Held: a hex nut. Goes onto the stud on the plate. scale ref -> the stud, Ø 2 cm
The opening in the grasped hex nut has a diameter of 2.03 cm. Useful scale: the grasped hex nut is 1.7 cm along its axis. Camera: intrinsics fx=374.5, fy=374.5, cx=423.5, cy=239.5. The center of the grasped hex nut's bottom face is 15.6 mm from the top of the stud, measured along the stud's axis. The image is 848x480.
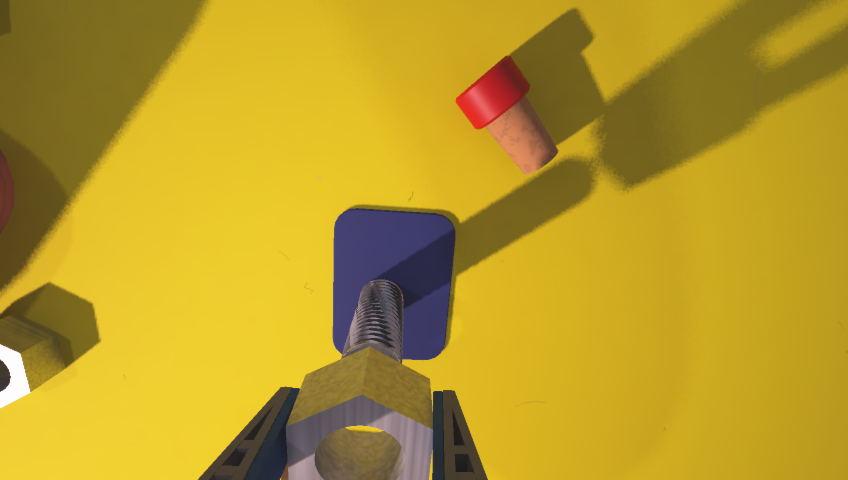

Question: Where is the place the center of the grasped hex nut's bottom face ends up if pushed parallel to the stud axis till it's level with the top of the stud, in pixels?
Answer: (372, 369)
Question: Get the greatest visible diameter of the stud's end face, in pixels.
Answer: 59 px
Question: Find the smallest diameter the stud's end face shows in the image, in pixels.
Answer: 51 px
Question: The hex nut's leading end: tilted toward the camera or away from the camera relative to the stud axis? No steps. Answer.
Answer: toward
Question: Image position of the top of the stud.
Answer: (370, 372)
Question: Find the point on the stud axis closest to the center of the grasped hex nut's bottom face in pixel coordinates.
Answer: (364, 407)
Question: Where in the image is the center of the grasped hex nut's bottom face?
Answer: (367, 404)
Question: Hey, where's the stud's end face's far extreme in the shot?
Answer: (366, 396)
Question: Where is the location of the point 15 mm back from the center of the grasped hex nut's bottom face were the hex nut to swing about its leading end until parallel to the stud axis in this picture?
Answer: (360, 449)
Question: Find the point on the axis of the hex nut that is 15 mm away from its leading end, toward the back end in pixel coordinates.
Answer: (361, 452)
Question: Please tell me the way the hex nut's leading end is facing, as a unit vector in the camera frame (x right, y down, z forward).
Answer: [-0.04, -0.33, 0.94]
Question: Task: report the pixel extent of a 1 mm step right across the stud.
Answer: 3.3
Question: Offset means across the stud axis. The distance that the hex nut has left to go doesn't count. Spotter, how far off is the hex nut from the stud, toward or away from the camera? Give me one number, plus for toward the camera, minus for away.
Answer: +1.0 mm
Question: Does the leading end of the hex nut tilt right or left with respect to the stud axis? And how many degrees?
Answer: left, 1 degree
